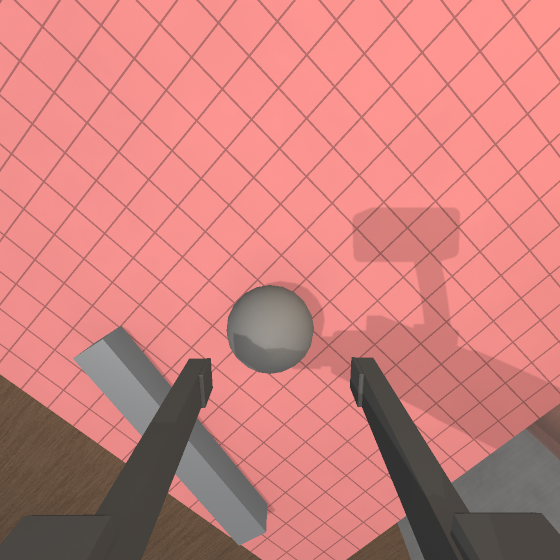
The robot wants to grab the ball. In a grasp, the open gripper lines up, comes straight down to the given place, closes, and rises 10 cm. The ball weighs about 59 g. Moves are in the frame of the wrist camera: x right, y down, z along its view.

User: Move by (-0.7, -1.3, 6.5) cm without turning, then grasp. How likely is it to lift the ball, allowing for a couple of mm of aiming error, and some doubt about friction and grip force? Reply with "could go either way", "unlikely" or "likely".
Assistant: likely

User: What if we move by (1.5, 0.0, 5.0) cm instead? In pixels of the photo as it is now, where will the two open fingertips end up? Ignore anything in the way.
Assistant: (254, 348) and (355, 347)

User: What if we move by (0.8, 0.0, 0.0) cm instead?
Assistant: (230, 372) and (368, 372)

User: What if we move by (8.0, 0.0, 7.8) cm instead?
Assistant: (347, 339) and (435, 338)

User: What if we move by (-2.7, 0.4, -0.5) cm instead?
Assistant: (148, 385) and (292, 385)

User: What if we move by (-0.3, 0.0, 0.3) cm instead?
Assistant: (206, 370) and (341, 369)

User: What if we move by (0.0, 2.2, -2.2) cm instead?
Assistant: (199, 447) and (363, 446)

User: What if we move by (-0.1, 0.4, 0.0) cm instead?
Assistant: (209, 381) and (347, 381)

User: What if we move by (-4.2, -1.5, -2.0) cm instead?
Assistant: (93, 352) and (255, 350)
